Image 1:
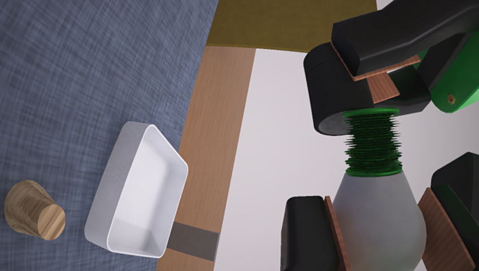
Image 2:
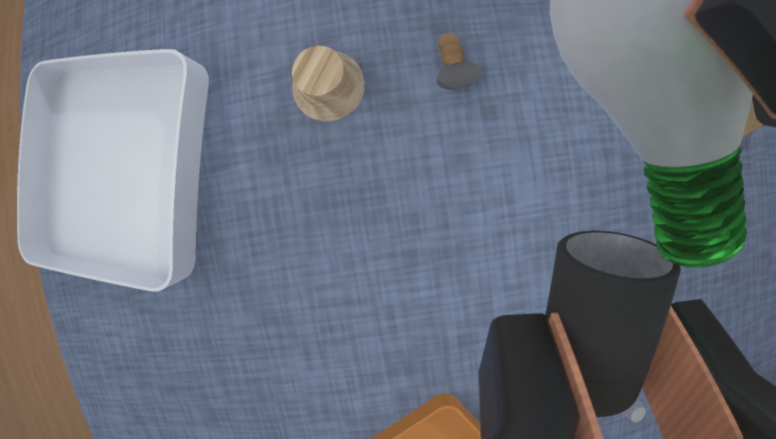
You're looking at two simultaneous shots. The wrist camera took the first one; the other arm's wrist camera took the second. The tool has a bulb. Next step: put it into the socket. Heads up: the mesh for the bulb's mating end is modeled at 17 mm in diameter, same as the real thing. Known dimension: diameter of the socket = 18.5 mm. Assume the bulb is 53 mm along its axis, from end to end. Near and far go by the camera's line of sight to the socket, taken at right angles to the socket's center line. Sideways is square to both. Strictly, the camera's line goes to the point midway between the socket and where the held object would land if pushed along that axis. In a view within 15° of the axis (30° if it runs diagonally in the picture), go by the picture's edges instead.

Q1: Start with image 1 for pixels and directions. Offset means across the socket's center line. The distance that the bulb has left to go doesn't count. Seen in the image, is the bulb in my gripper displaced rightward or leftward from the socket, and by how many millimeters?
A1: Rightward, 8.2 mm
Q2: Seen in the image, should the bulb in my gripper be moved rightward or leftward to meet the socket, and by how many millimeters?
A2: Leftward, 8.2 mm
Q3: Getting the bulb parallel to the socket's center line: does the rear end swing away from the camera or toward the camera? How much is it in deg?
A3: toward, 21°
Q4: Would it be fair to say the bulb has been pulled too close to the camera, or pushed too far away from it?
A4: pulled
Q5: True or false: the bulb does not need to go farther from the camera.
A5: False
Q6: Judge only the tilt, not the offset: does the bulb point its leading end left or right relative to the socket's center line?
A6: right
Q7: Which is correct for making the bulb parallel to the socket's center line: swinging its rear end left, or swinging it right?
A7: right
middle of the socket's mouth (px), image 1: [345, 123]
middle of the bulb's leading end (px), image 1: [370, 110]
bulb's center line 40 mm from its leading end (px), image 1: [371, 248]
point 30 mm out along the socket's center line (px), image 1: [359, 216]
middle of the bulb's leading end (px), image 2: [701, 241]
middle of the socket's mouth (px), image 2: [619, 252]
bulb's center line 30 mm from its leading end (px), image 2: [671, 61]
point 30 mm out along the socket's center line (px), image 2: [643, 63]
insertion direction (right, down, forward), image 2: [0.00, 0.95, 0.33]
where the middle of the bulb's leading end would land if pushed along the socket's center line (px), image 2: [696, 258]
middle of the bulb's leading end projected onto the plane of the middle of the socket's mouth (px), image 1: [367, 100]
